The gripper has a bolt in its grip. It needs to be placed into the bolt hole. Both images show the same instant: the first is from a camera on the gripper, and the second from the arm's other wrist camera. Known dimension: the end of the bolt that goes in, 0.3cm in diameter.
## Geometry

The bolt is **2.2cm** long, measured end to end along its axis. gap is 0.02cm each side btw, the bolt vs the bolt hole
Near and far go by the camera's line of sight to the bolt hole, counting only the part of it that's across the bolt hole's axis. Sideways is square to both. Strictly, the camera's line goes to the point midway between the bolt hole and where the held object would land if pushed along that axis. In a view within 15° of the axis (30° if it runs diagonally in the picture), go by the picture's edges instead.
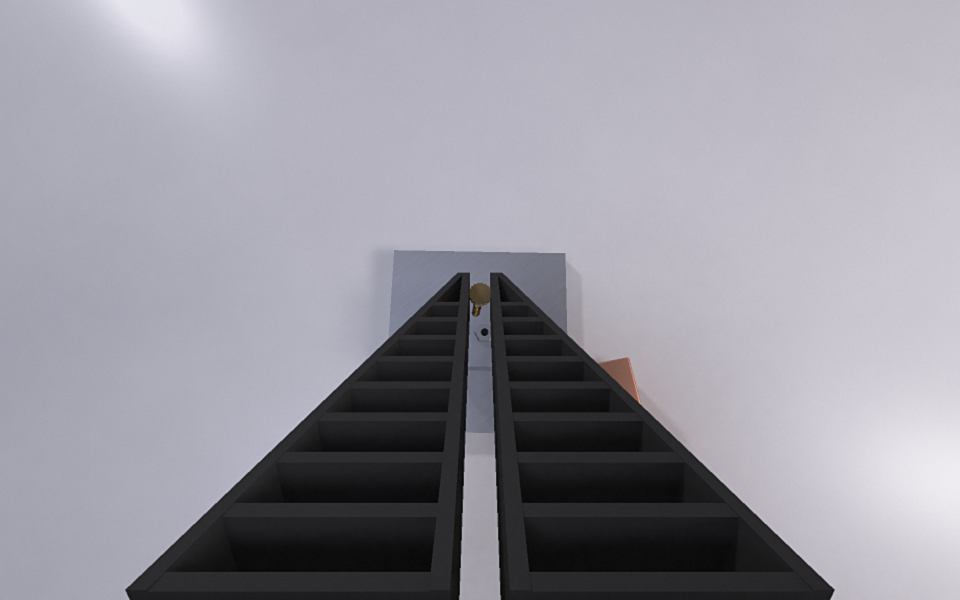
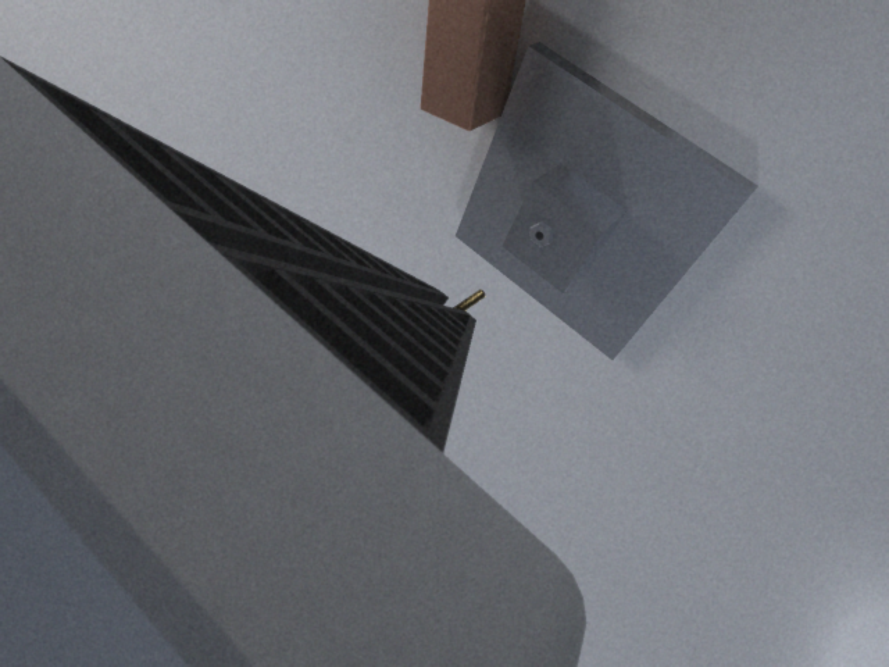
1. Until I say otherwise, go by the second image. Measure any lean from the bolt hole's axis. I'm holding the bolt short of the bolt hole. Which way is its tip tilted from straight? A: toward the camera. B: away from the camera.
A
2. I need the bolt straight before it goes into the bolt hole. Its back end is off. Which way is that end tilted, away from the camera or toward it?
Away from the camera.
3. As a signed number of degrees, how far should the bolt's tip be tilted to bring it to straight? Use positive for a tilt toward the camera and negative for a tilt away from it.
-5°
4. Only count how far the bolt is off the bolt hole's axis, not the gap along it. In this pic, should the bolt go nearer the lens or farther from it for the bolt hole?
Farther
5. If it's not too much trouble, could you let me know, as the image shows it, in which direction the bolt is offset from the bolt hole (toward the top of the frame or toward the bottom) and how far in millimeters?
Toward the bottom of the frame, 3.3 mm
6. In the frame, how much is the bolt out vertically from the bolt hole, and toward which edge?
3.3 mm, toward the bottom edge
